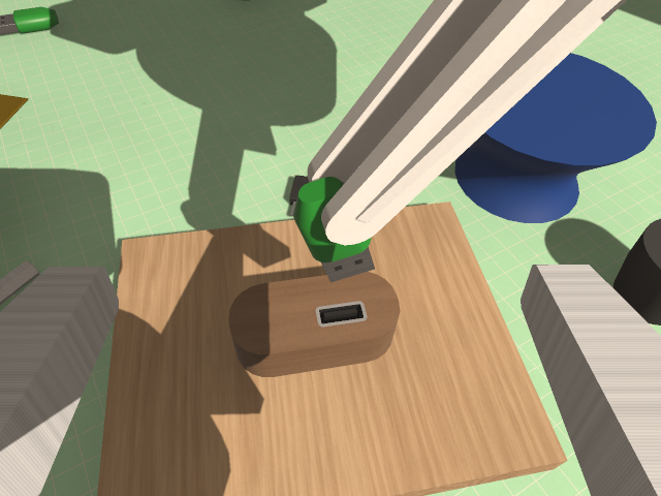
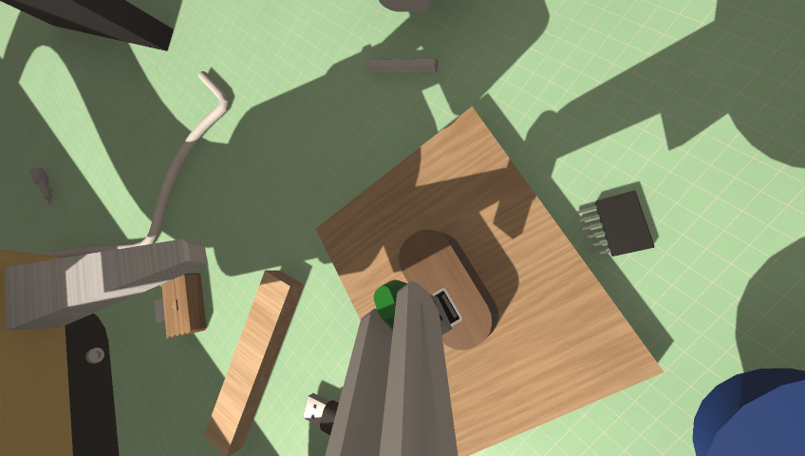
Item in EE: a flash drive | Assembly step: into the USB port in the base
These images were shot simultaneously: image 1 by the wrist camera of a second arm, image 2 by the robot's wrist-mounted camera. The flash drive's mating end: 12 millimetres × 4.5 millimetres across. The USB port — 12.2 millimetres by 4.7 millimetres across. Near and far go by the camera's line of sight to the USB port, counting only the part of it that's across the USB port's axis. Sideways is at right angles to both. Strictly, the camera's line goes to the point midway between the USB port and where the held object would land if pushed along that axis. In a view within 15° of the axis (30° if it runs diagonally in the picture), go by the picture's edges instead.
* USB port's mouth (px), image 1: [341, 313]
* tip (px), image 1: [351, 269]
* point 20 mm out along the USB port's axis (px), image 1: [345, 274]
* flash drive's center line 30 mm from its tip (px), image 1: [322, 196]
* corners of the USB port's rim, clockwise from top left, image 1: [318, 309], [360, 303], [363, 317], [321, 324]
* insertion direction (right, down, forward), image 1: [-0.03, 0.61, 0.79]
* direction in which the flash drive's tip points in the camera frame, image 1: [0.24, 0.54, 0.81]
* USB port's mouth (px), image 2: [446, 307]
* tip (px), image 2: [439, 315]
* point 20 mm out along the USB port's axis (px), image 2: [429, 314]
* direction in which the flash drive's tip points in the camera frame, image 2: [0.53, 0.29, 0.79]
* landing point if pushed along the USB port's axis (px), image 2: [454, 309]
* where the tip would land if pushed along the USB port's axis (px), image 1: [346, 305]
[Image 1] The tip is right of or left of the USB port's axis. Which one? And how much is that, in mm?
right, 1.3 mm
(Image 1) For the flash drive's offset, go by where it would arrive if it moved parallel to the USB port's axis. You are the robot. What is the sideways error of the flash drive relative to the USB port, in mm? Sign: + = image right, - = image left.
+1.3 mm
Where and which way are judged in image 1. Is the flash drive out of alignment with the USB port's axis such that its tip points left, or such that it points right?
right
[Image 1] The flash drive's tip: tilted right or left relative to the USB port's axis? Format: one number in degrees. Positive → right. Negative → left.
15
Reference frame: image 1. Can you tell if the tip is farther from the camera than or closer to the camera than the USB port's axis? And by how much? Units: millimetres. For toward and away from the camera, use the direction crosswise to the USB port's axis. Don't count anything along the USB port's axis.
farther, 2.9 mm
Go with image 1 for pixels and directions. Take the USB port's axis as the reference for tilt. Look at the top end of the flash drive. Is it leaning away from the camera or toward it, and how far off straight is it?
Toward the camera, 6 degrees
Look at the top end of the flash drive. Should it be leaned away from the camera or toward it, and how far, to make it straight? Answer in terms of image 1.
Away from the camera, 6 degrees
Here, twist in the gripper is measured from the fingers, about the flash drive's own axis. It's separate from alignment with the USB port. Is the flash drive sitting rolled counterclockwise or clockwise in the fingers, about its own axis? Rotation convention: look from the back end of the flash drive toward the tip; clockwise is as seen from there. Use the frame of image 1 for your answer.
clockwise
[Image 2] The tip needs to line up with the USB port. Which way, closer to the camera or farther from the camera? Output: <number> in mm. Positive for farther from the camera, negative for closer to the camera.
2.7
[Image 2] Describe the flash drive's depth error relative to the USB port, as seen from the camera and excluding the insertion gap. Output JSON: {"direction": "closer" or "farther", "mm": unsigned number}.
{"direction": "closer", "mm": 2.7}
